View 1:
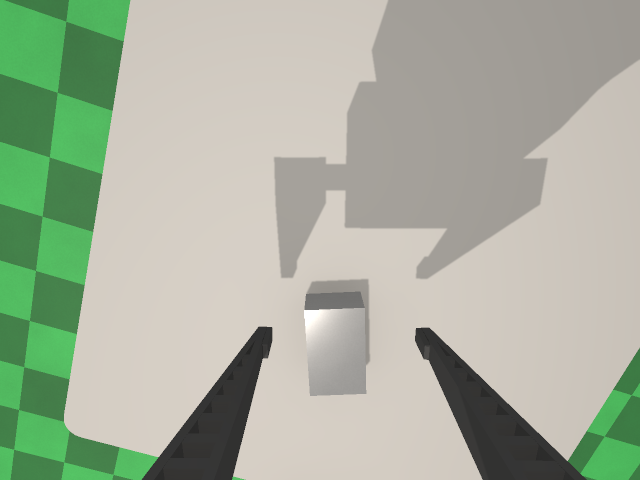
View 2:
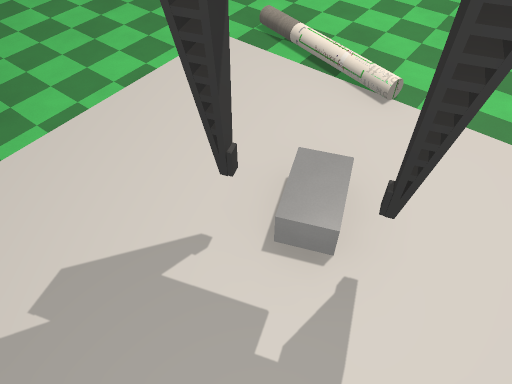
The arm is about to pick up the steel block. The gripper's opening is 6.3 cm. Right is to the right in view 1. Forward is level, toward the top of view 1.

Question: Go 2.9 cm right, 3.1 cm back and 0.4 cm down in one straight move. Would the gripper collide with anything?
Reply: No
